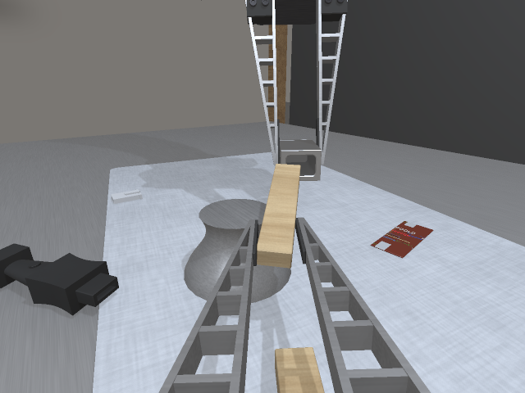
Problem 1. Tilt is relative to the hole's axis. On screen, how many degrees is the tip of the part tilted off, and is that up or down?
17°, up
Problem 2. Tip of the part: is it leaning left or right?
Right.
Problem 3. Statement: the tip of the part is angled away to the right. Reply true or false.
true
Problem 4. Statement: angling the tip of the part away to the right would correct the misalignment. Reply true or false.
false
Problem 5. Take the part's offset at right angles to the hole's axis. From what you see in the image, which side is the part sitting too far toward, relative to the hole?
The left
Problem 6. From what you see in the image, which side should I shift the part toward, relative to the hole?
The right
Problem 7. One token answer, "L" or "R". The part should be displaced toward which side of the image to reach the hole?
R
